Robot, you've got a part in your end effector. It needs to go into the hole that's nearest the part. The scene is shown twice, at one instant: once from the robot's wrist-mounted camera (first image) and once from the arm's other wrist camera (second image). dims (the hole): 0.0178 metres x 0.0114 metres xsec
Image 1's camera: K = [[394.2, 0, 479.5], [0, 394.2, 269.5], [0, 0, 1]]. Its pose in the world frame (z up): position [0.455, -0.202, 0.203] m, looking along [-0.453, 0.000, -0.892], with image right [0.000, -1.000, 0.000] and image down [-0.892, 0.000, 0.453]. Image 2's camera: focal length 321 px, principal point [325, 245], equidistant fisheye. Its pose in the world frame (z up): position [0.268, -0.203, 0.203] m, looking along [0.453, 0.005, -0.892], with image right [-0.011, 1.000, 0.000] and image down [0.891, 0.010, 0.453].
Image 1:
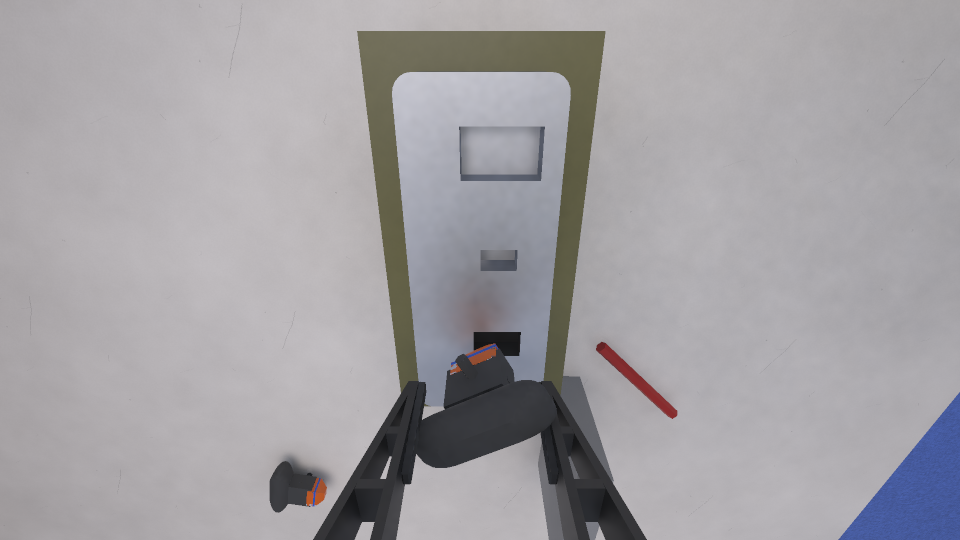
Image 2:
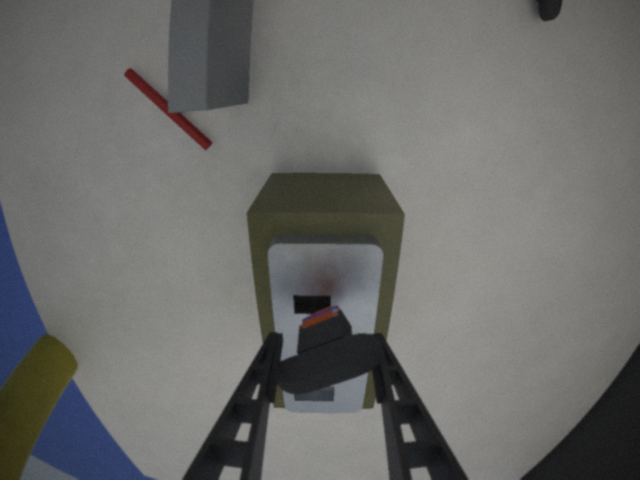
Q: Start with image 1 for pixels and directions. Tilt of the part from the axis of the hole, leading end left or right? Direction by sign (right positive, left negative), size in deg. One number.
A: 0

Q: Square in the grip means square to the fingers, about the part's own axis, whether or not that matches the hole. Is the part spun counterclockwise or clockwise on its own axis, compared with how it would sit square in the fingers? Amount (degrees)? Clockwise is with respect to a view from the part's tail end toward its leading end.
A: Counterclockwise, 28°

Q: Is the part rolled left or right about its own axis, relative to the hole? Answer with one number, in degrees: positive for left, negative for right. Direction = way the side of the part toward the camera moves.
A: 28

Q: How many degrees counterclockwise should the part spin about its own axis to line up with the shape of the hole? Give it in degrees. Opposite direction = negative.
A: -28

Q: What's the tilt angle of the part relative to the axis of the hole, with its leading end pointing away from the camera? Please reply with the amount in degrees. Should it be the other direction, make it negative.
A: 0

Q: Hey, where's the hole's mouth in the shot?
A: [496, 344]

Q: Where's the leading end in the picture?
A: [480, 354]

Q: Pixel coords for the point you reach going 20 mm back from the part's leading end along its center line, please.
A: [480, 393]

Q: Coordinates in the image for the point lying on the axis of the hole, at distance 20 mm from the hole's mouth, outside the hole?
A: [499, 381]

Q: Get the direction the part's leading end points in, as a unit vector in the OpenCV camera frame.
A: [0.00, -0.45, 0.89]

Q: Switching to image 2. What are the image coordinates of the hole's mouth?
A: [312, 305]

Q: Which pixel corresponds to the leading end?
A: [325, 313]

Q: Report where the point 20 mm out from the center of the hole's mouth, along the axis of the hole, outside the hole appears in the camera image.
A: [310, 333]

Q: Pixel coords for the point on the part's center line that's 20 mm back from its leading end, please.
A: [325, 343]

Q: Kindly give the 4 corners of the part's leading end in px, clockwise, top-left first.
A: [315, 312], [330, 306], [335, 313], [320, 319]

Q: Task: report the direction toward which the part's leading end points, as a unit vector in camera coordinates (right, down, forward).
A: [0.00, -0.45, 0.89]

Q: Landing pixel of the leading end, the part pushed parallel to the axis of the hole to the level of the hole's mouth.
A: [325, 305]

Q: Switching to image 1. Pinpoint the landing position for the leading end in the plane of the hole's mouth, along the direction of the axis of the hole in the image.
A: [480, 344]

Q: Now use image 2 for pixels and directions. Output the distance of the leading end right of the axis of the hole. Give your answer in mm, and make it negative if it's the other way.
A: 6.3
